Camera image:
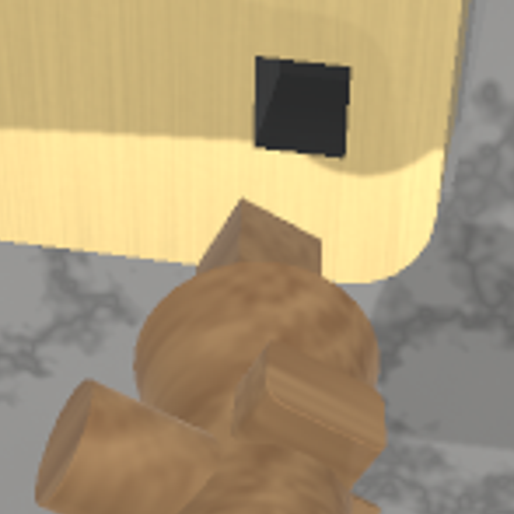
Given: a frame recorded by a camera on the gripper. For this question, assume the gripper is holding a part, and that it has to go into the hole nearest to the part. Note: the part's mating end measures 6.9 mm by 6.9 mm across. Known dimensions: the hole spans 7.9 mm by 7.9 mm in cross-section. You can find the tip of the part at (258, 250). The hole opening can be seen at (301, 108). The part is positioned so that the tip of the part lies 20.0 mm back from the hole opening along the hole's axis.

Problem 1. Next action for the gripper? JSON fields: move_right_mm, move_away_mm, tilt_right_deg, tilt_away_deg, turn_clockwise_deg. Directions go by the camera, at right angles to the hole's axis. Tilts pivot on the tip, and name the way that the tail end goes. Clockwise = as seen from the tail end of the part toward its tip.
{"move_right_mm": -0.3, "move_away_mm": -1.4, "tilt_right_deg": -10, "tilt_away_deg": -1, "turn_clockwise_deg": -29}
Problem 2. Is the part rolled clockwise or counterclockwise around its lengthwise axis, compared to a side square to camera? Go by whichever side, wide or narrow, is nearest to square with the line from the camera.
clockwise
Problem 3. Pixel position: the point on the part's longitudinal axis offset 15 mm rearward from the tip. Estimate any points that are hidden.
(256, 379)
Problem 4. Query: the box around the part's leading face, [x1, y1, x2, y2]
[196, 194, 321, 303]
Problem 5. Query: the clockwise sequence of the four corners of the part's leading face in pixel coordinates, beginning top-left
(241, 194), (321, 237), (274, 303), (196, 264)
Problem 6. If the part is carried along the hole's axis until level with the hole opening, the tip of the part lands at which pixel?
(299, 124)
